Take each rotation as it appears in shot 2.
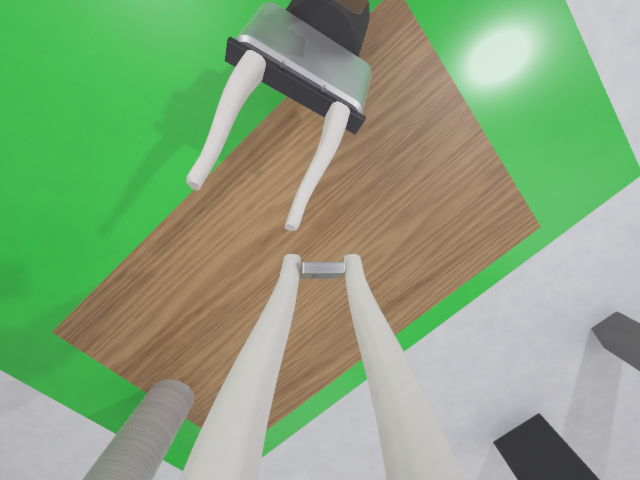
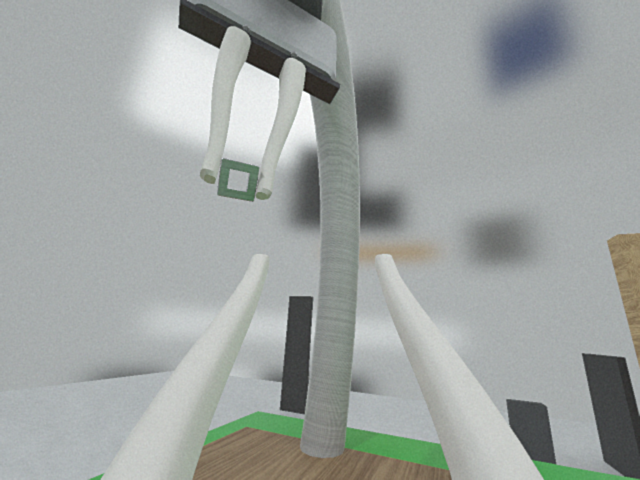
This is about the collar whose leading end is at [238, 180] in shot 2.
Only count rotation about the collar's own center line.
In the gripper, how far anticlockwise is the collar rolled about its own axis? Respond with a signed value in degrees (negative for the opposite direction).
7

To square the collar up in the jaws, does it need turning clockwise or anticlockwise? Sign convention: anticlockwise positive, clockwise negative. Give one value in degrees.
-7
